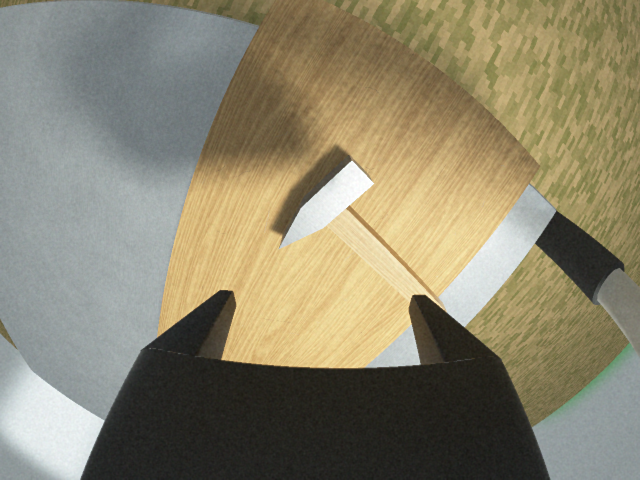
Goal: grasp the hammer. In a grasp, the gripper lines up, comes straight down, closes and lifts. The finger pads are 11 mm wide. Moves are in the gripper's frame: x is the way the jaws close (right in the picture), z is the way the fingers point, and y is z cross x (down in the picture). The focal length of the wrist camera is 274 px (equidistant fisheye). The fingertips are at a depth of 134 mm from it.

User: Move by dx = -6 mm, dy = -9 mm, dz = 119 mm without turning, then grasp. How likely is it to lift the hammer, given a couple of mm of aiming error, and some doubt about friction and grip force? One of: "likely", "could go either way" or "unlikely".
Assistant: could go either way

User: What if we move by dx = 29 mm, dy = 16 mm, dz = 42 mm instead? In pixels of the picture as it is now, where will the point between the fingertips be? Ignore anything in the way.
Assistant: (367, 278)

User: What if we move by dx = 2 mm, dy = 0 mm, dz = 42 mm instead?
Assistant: (326, 256)

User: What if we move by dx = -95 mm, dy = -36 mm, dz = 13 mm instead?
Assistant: (148, 223)

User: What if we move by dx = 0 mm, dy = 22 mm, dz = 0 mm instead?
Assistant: (321, 331)

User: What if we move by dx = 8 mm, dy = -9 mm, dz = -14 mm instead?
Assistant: (339, 309)

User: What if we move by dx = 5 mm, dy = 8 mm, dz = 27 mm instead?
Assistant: (331, 281)

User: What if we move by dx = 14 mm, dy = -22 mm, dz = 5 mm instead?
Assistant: (353, 260)

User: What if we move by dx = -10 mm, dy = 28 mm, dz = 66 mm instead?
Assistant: (309, 270)
